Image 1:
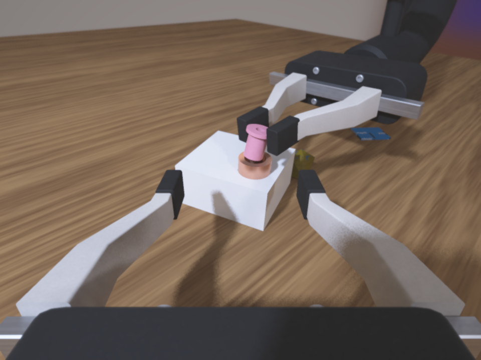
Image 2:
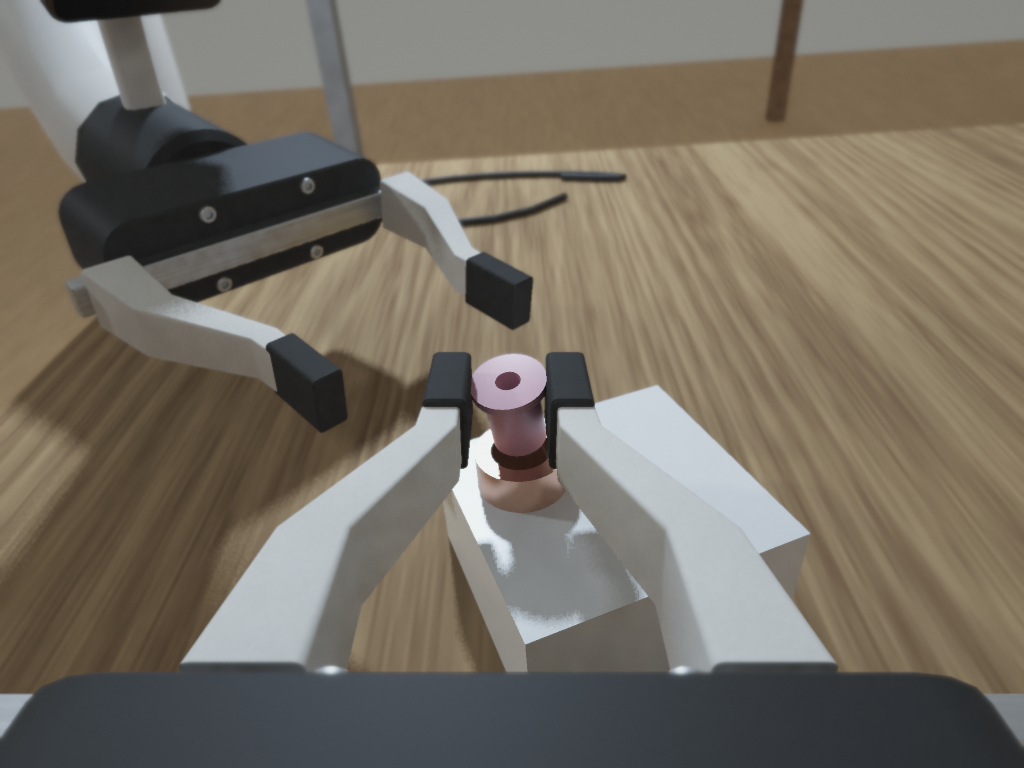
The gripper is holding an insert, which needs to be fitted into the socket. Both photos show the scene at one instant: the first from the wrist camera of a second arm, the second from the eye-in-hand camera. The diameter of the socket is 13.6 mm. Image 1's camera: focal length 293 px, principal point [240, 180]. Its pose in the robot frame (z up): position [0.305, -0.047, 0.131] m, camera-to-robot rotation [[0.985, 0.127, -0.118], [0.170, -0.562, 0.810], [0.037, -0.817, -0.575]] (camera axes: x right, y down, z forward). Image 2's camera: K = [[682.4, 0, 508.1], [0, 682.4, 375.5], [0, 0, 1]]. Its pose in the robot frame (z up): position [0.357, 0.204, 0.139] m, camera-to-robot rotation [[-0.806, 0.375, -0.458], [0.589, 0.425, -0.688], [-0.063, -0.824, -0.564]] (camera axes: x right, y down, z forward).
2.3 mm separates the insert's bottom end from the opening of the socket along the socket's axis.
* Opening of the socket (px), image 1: [255, 157]
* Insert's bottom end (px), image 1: [253, 155]
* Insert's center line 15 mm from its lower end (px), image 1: [259, 133]
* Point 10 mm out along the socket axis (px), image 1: [256, 143]
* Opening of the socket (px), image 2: [520, 449]
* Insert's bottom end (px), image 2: [519, 435]
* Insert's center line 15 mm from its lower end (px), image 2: [509, 388]
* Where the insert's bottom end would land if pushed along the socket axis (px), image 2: [520, 443]
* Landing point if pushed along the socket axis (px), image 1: [252, 159]
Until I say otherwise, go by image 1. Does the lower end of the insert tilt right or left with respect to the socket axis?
Left
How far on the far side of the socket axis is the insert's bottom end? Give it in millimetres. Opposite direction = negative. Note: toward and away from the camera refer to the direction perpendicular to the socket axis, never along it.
-1.6
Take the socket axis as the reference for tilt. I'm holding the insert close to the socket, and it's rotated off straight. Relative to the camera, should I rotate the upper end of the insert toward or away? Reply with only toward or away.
toward
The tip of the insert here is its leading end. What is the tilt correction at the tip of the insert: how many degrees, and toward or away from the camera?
4° away from the camera
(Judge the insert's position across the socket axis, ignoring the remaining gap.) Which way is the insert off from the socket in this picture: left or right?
left
